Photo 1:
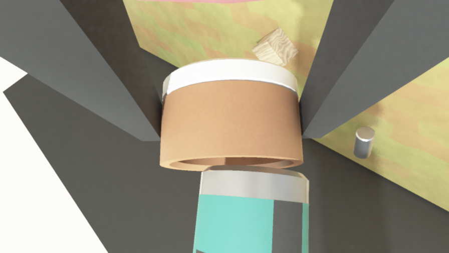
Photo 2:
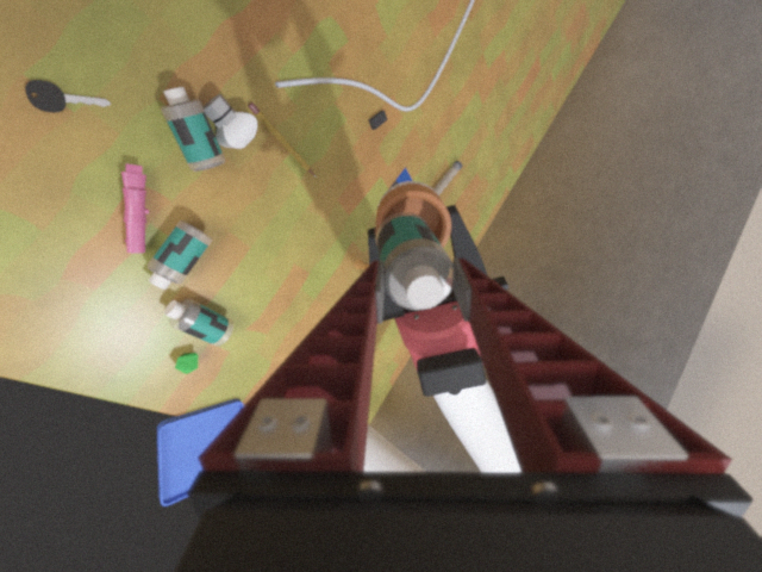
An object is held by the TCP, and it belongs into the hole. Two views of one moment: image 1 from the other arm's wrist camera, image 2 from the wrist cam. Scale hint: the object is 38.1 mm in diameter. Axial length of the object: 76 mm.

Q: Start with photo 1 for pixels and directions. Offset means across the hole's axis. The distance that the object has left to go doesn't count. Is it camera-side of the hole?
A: Yes.
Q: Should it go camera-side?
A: No.
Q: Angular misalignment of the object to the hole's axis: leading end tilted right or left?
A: Right
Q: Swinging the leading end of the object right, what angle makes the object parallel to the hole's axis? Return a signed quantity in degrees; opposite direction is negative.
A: -6
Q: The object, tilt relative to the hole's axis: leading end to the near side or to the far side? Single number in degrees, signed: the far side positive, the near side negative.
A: +2
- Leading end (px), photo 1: (254, 172)
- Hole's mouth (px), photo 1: (231, 165)
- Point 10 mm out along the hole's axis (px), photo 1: (231, 192)
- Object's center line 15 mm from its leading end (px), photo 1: (251, 215)
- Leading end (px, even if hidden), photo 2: (402, 238)
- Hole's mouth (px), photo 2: (413, 229)
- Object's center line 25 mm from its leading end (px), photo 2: (408, 252)
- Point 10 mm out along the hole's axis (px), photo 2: (414, 234)
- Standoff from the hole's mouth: 3 mm
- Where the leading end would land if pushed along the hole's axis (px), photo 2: (402, 236)
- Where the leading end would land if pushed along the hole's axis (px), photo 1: (254, 164)
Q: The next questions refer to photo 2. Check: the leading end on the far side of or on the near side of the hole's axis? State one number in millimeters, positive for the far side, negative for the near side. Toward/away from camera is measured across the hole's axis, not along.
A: +4
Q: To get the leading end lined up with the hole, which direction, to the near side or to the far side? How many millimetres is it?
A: 4 mm to the near side
